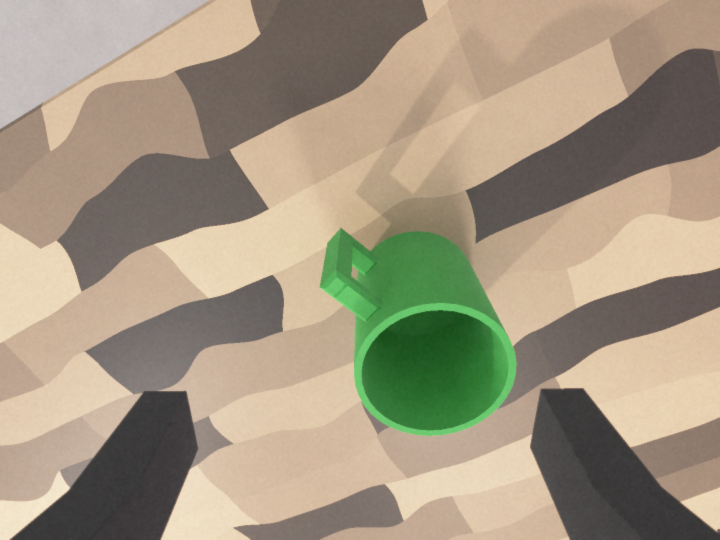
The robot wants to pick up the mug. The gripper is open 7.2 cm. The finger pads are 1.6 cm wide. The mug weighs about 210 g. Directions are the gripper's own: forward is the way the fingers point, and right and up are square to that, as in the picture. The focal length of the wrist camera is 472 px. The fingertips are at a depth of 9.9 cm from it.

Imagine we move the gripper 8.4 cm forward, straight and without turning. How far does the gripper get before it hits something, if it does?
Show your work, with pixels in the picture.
Path of the gripper's tip: (363, 420) to (362, 260)
Height above the table: 19.2 cm to 10.8 cm
Nothing is in the way.
Answer: All the way

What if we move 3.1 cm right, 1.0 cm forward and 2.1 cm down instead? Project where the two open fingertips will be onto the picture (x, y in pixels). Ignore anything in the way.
(344, 457) and (635, 456)

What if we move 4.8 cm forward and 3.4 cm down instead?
(255, 397) and (471, 396)

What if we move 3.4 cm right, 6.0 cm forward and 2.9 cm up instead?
(355, 203) and (595, 201)

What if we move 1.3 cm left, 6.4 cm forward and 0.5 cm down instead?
(218, 299) and (431, 298)

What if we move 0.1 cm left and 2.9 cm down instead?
(207, 516) and (512, 515)

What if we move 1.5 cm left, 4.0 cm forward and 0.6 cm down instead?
(189, 341) and (434, 340)

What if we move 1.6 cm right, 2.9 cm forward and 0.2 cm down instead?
(287, 350) and (556, 348)

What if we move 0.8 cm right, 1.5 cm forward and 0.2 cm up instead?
(244, 367) and (547, 365)
